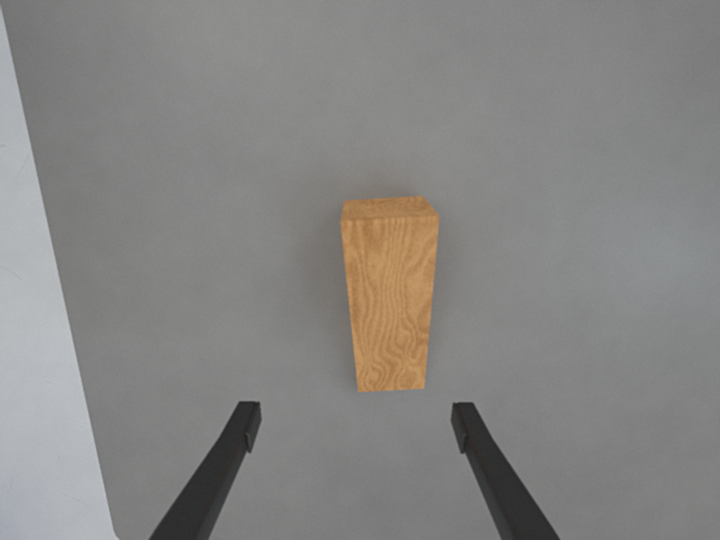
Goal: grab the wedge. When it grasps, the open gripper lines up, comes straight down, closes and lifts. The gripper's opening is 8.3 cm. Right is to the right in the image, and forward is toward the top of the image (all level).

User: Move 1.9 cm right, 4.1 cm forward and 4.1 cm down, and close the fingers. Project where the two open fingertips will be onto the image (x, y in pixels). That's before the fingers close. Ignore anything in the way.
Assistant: (310, 286) and (477, 287)

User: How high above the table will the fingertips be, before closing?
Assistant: 1.5 cm

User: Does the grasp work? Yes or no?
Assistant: Yes

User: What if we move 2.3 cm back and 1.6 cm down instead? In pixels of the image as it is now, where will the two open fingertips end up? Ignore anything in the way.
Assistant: (272, 425) and (440, 426)

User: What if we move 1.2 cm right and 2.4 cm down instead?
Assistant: (297, 376) and (465, 377)
